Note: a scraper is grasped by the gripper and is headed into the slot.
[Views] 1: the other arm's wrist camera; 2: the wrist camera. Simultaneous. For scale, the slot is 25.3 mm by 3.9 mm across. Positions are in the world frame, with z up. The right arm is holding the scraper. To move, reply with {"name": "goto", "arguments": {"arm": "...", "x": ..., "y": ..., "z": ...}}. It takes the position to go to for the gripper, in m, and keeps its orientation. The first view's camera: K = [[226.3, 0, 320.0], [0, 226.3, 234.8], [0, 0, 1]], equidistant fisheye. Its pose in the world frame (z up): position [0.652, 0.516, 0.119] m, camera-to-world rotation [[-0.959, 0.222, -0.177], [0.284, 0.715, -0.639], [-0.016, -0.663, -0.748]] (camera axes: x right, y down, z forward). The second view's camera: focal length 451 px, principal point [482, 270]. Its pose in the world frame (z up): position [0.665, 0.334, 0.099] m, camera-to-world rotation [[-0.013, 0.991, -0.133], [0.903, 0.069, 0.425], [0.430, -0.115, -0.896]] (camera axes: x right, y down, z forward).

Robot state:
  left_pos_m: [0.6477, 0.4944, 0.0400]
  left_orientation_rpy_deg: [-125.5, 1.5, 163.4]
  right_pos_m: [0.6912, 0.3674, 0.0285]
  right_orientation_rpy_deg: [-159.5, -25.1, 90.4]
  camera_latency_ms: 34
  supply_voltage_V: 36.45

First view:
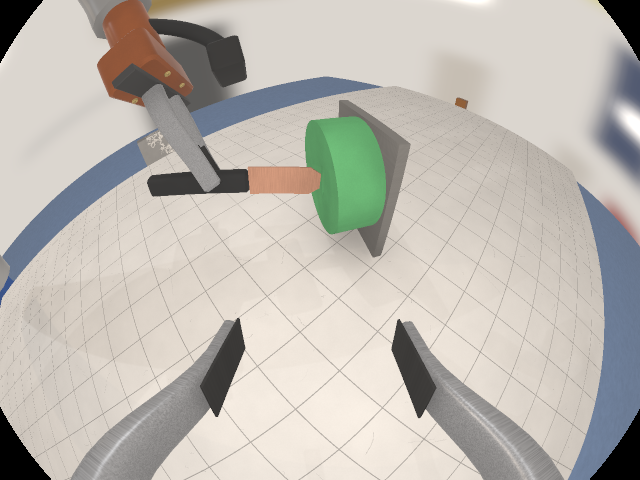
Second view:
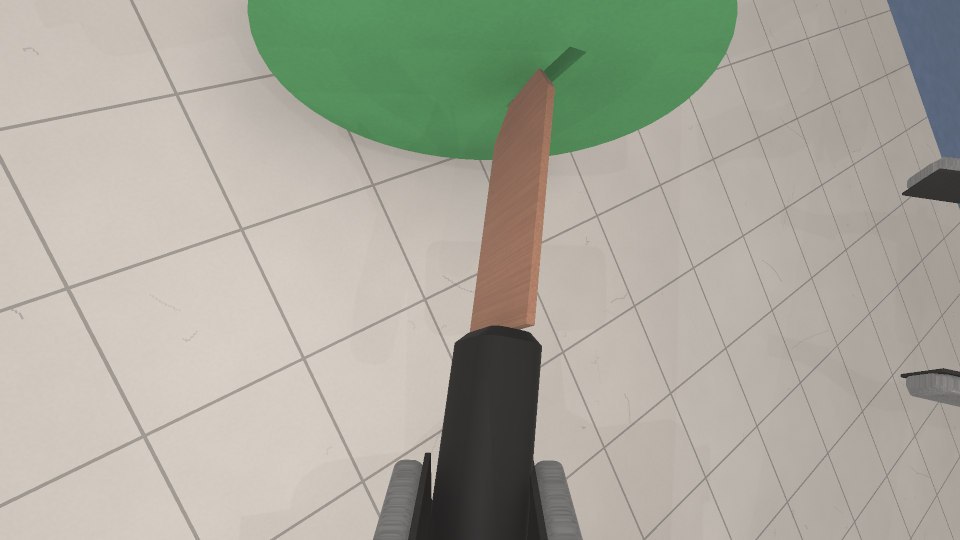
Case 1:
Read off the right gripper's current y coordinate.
0.3674 m

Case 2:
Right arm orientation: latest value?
[-159.5, -25.1, 90.4]
